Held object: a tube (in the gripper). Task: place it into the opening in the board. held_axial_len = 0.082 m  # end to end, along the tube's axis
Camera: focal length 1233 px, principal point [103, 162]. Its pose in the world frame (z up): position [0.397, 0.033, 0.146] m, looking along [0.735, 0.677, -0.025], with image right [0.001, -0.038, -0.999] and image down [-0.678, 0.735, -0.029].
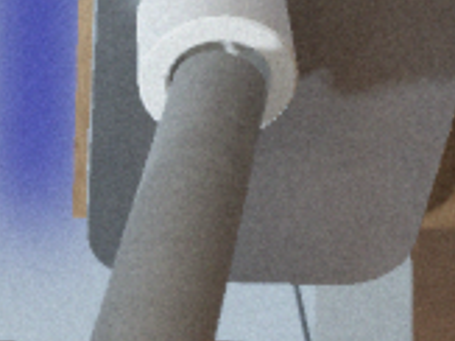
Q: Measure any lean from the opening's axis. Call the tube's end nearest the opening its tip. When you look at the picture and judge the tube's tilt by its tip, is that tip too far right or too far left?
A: The tip is too far right.
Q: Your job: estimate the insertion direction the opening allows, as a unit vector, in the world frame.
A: [1.00, 0.00, 0.00]
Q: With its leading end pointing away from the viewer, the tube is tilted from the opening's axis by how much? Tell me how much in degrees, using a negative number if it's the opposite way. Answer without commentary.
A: 4
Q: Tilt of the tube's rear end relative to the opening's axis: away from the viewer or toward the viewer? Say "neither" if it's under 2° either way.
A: Toward
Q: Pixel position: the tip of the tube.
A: [219, 90]
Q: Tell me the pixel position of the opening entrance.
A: [218, 82]
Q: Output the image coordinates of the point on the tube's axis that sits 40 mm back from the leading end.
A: [155, 332]
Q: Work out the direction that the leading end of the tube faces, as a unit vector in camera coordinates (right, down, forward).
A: [0.23, -0.63, 0.74]
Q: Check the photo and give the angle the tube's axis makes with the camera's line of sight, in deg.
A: 37°
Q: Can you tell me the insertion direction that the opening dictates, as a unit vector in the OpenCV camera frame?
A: [0.00, -0.68, 0.74]
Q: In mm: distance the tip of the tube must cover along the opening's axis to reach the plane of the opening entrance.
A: 1.5 mm
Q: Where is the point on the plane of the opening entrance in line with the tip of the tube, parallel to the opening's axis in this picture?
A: [218, 83]
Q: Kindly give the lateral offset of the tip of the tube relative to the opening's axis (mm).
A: 0.1 mm
